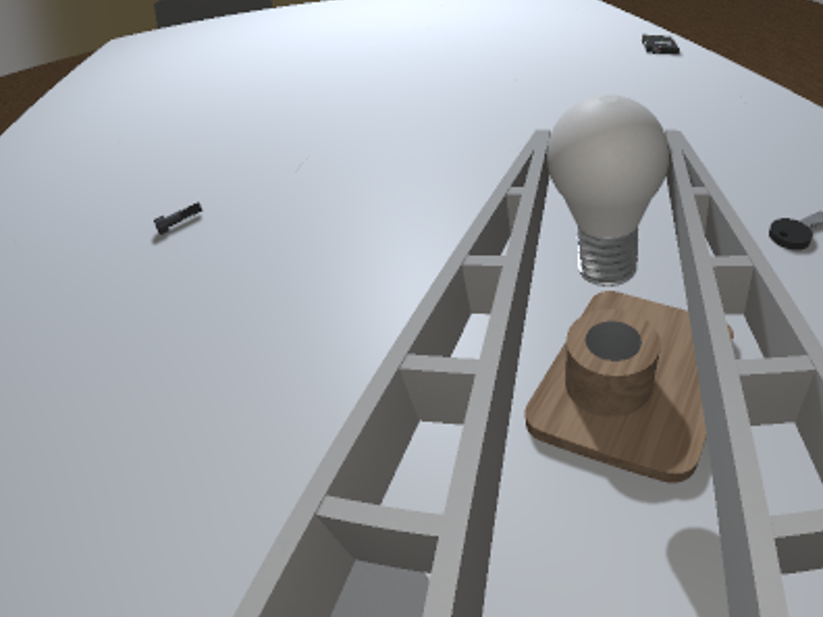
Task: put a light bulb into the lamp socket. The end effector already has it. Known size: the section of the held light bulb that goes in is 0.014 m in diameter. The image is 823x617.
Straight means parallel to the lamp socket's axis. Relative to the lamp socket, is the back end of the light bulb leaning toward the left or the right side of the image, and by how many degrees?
Toward the left side, 4 degrees
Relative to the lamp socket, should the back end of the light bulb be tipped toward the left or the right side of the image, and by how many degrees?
Toward the right side, 4 degrees
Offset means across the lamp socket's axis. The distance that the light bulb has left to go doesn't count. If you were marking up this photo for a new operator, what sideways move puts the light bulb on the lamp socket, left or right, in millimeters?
Right, 3.1 mm
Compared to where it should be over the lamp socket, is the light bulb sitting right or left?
left
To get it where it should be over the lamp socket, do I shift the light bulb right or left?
right
